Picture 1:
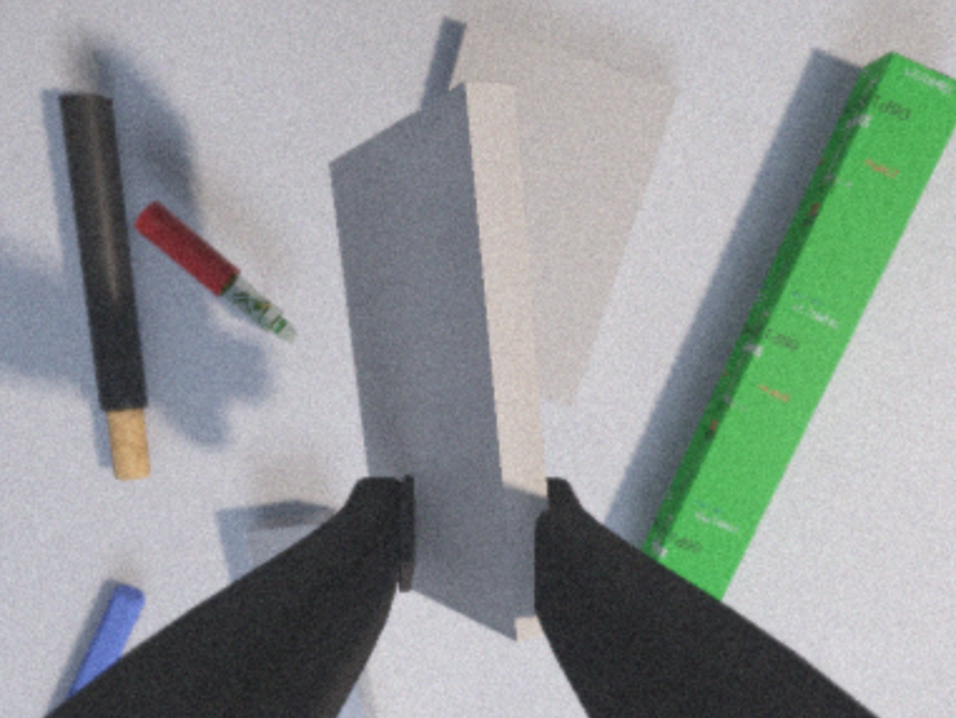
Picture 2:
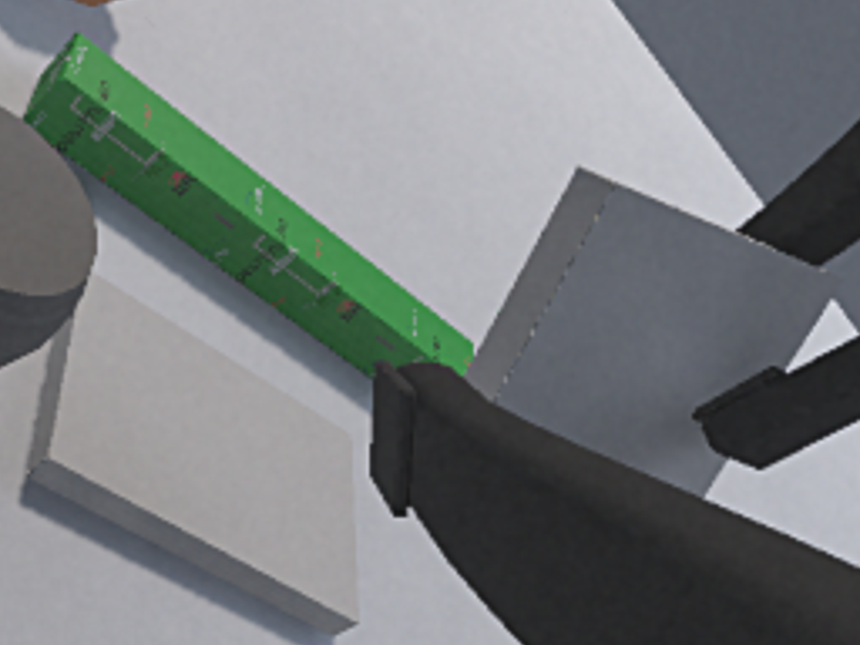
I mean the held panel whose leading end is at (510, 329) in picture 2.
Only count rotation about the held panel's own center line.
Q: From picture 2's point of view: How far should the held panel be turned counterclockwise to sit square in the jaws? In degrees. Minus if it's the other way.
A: -29
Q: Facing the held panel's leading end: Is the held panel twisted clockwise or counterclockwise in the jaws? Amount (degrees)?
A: 29° counterclockwise
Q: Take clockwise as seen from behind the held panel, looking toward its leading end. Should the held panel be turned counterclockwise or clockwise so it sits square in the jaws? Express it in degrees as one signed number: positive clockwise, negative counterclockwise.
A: -29
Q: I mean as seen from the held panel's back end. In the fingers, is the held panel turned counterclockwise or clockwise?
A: Clockwise
